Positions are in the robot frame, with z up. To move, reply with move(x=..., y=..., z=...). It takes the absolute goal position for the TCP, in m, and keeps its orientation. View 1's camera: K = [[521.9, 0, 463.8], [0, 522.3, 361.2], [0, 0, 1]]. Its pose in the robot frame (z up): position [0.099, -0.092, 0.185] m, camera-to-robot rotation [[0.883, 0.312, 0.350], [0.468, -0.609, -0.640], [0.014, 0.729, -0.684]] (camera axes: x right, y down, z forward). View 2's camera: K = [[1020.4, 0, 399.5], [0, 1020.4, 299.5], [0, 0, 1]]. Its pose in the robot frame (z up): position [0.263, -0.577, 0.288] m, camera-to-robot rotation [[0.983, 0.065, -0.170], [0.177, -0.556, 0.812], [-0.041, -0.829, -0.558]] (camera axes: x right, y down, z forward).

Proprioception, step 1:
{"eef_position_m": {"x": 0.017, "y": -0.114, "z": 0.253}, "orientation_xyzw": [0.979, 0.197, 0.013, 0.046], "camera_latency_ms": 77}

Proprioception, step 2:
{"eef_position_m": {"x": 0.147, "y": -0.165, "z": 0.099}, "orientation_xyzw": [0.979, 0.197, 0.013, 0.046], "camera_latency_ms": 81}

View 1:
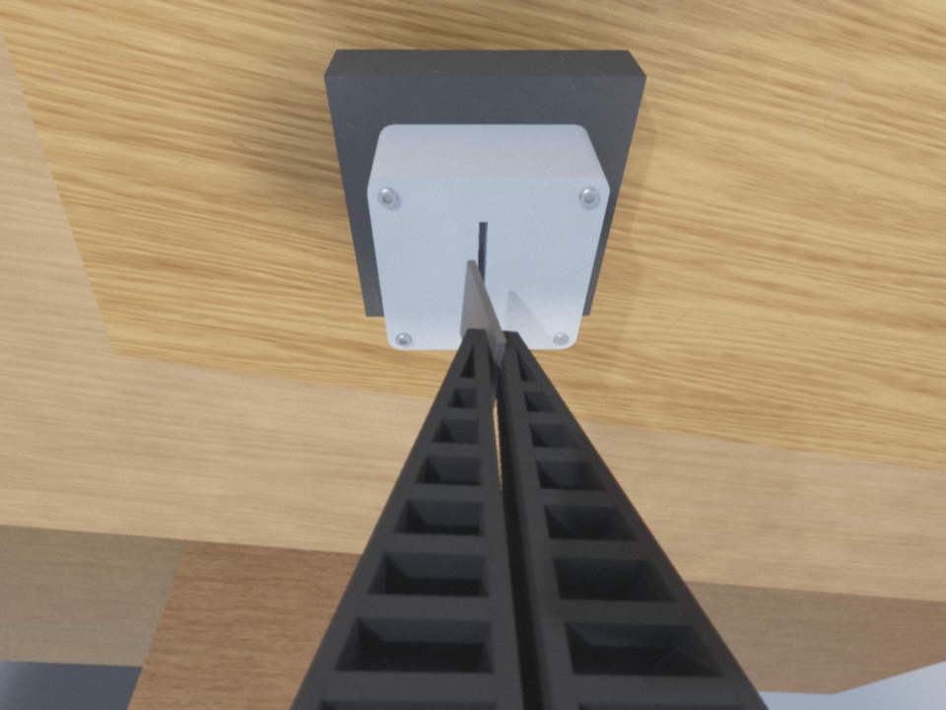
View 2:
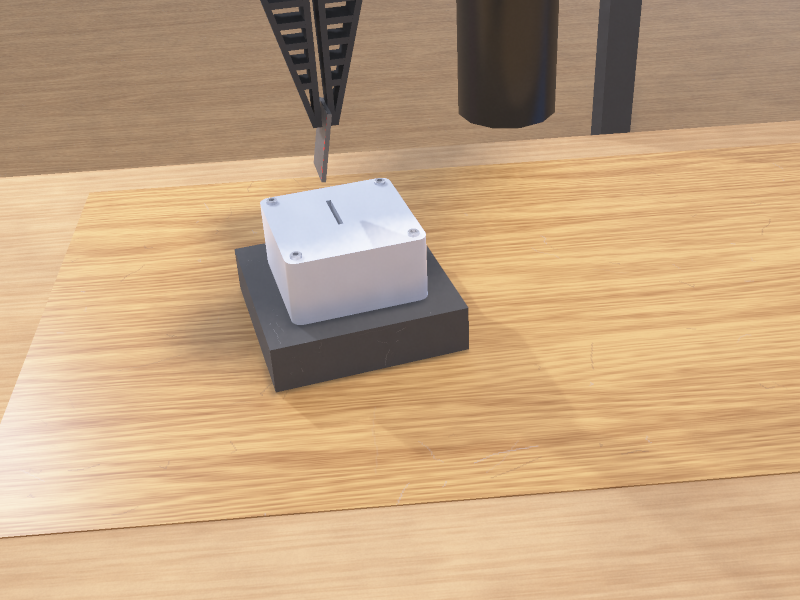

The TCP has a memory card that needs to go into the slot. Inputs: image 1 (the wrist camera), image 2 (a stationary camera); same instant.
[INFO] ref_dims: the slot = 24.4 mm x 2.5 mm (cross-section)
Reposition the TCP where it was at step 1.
move(x=0.017, y=-0.114, z=0.253)

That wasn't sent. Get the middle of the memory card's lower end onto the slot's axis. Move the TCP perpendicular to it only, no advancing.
move(x=0.152, y=-0.164, z=0.099)
